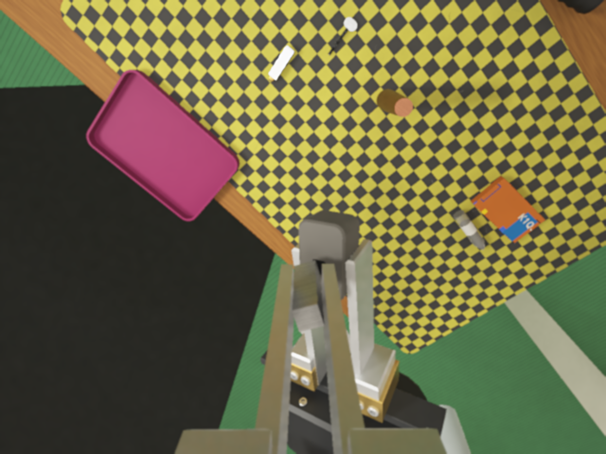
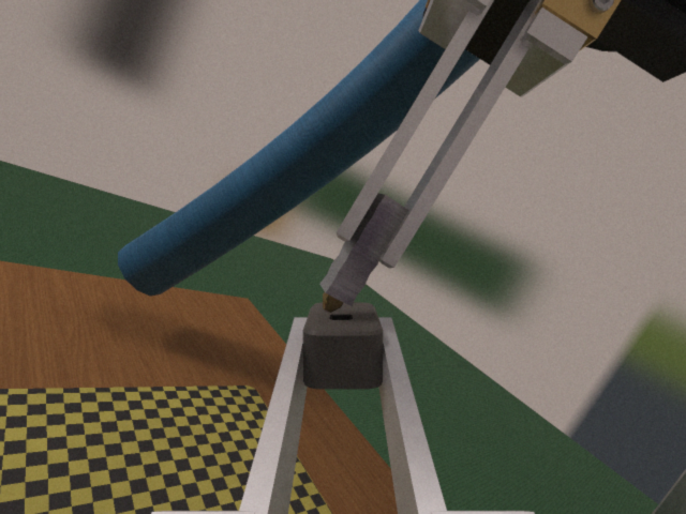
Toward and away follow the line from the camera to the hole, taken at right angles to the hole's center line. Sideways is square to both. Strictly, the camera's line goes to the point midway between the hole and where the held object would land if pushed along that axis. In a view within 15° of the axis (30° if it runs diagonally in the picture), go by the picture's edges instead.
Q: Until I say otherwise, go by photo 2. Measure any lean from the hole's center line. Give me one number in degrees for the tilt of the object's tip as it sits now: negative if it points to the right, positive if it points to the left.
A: +31°
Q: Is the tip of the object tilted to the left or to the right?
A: The tip is tilted to the left.
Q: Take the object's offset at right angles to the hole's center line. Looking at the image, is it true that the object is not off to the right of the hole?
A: Yes
